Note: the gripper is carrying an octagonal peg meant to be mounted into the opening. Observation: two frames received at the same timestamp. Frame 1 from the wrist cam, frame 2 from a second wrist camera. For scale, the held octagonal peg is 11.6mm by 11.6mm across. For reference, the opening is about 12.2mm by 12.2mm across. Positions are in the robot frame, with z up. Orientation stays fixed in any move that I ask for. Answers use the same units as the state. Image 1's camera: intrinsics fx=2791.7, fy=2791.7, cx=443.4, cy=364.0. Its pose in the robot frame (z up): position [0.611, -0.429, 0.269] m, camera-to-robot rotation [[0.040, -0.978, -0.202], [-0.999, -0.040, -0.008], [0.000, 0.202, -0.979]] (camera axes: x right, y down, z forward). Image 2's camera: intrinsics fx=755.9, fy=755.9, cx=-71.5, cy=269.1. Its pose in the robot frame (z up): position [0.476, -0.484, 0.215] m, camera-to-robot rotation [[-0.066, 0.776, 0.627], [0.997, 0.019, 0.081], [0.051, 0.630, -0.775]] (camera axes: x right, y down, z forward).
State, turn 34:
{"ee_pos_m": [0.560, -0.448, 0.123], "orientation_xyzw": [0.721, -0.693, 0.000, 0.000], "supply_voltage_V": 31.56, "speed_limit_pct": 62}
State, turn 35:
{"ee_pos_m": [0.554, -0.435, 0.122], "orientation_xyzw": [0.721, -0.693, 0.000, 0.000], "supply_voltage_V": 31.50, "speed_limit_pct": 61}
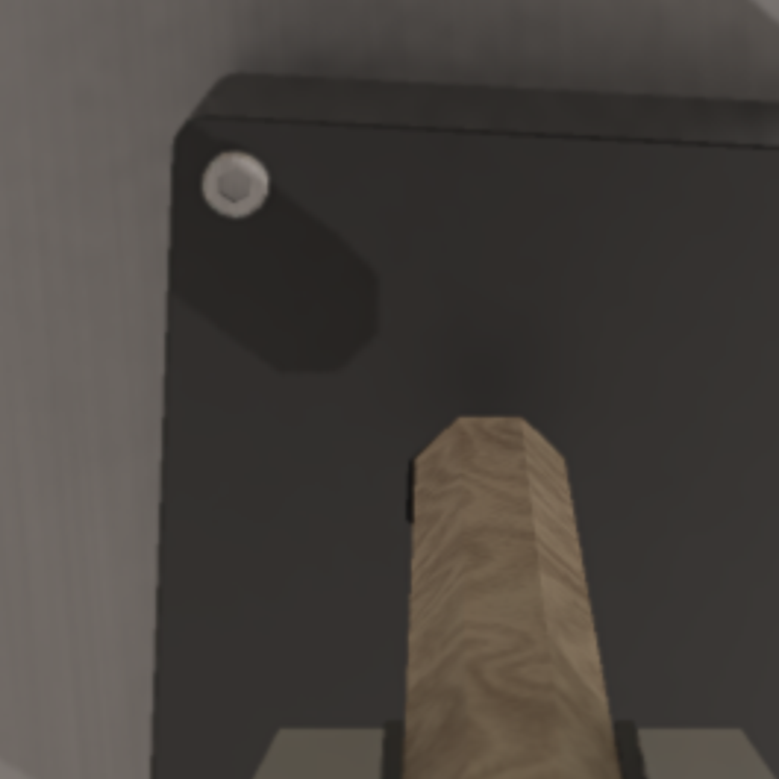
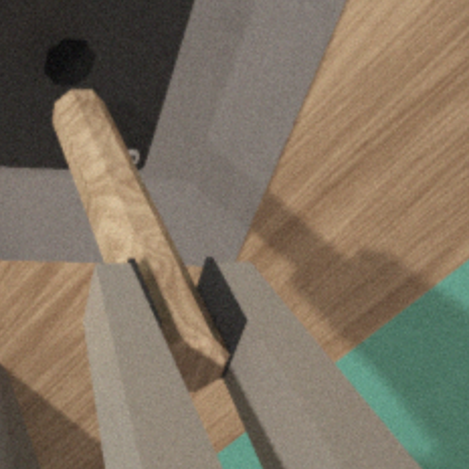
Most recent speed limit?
61%

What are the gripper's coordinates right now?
[0.554, -0.435, 0.122]

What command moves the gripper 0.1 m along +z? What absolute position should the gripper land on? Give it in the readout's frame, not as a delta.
[0.554, -0.435, 0.222]

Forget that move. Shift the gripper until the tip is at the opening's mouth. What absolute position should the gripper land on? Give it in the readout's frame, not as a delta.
[0.549, -0.435, 0.106]

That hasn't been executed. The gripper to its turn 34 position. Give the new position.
[0.560, -0.448, 0.123]
